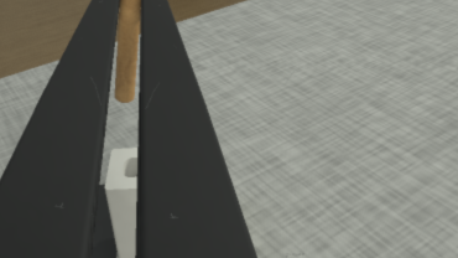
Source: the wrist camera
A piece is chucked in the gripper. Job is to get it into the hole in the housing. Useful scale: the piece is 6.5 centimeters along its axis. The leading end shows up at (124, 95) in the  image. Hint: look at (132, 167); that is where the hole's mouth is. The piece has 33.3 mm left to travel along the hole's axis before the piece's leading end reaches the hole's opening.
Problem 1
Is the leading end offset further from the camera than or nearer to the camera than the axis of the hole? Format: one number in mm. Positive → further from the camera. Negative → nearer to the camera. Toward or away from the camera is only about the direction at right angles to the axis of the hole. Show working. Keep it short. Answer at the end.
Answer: Leading end at (124, 95), hole at (132, 167)
Gap along the axis ≈ 33.3 mm
Pushed straight in, it lands at (141, 194)
Its miss has a component of 28.4 px nearer to the camera
Scale that way ≈ 2.28 px/mm
Offset = 28.4 / 2.28 = 12.5 mm
Answer: -12.5

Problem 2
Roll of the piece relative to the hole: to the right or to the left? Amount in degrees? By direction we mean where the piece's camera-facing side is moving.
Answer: Right, 3°

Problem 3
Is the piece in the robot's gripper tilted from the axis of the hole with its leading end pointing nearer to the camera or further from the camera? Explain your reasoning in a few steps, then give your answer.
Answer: Leading end at (124, 95)
20 mm back along its center line: (128, 30)
If it were straight, that would be at (113, 29)
The difference has a component of 1.8 px nearer to the camera
At about 1.6 px/mm, that's 1.8 / 1.6 = 1.1 mm
Its rear end leans asin(1.1 / 20) = 3° that way, so its leading end points further from the camera
Answer: Further

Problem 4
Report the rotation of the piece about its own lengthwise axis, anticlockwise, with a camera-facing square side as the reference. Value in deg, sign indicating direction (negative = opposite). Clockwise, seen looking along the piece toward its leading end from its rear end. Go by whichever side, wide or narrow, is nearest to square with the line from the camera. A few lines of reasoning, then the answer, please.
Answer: Across its leading end, its midline runs from (116, 94) to (132, 95)
Square to the camera, that would run from (116, 94) to (132, 95)
So it's rolled about 0°
Answer: 0

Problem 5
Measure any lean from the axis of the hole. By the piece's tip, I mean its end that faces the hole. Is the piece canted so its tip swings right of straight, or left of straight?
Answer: Left

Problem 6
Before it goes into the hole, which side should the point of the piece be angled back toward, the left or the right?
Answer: It should be angled back toward the right.

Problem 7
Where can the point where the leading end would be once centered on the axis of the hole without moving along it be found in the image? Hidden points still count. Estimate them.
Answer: (116, 73)

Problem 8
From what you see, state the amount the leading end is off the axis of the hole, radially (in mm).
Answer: 12.5 mm
